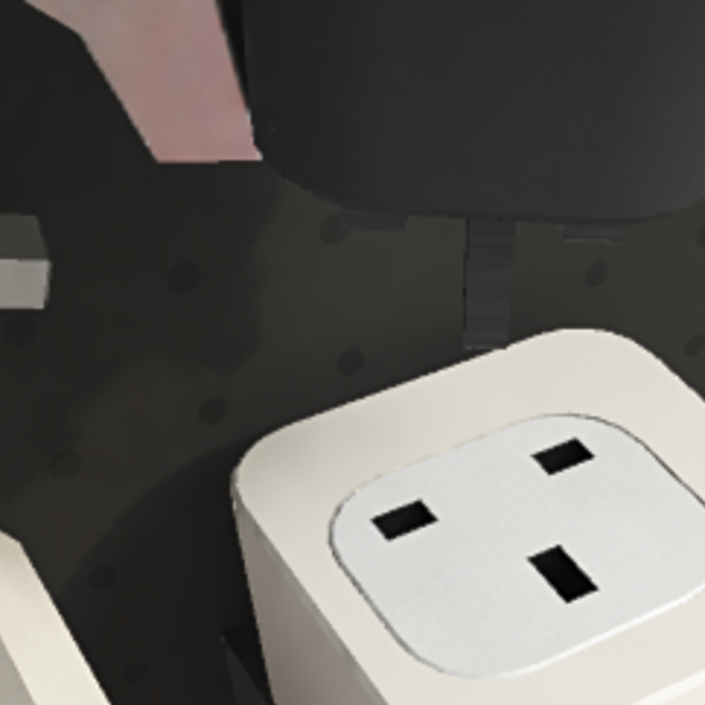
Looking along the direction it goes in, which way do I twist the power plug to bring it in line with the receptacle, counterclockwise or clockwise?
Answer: Twist it 30.3° counterclockwise.
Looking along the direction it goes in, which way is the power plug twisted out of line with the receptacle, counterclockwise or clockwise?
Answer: It's twisted 30.3° clockwise out of line.
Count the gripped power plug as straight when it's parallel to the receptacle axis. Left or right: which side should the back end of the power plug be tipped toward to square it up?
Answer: Left
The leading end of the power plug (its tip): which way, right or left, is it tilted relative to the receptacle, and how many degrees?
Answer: Left, 3.6°
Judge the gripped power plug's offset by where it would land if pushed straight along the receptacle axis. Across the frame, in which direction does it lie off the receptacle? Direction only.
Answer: left
